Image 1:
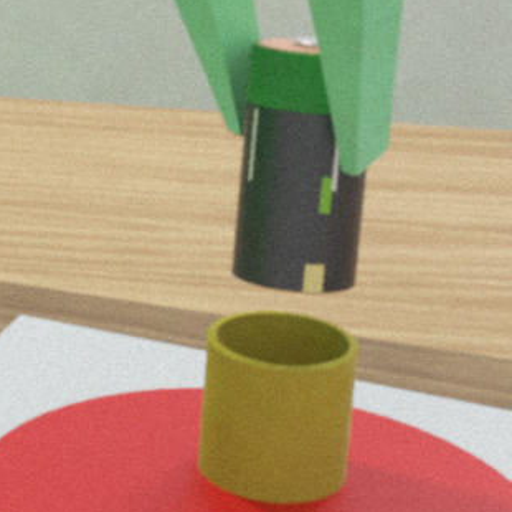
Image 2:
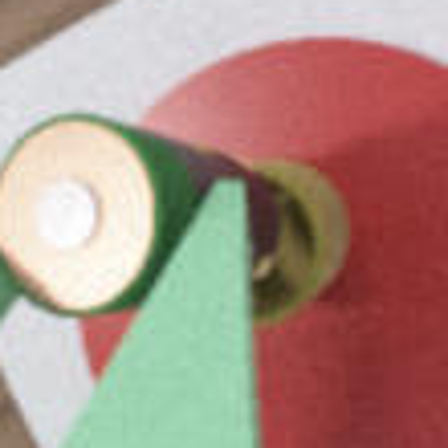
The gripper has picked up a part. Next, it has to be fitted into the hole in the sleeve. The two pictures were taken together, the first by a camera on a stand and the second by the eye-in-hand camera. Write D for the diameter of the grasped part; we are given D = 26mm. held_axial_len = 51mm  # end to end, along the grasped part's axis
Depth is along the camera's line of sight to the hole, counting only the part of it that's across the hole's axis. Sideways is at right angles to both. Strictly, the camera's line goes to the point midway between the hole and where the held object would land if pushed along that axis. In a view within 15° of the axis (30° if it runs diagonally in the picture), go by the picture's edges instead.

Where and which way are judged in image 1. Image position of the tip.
(292, 279)

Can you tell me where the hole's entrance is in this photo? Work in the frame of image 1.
(282, 338)

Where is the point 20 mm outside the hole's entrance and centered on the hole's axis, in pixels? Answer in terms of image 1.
(290, 250)

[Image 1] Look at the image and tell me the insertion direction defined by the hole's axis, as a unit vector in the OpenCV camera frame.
[-0.01, 0.95, 0.32]

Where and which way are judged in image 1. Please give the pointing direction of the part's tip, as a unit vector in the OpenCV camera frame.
[-0.05, 0.98, 0.19]

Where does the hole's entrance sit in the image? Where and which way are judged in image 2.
(243, 247)

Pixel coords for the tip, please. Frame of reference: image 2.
(212, 225)

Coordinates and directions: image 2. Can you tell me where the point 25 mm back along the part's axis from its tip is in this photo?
(152, 221)

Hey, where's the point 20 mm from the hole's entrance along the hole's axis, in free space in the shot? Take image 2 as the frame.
(213, 261)

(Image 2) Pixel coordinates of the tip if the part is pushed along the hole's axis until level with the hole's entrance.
(229, 219)

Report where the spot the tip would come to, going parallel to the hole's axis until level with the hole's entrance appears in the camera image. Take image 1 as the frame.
(288, 328)

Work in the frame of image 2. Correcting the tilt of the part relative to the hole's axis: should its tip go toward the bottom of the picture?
No

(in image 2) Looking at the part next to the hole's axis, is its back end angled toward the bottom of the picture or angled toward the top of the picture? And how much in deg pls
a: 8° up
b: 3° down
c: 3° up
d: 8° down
a

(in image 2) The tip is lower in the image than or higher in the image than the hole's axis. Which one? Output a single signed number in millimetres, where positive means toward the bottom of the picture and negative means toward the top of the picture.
-5.8

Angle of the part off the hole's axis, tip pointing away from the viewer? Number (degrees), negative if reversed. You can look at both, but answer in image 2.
-2

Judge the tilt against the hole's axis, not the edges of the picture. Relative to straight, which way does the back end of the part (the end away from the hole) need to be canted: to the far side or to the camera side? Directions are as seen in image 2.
Camera side

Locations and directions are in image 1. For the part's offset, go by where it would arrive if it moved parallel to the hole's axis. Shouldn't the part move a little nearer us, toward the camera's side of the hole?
Yes
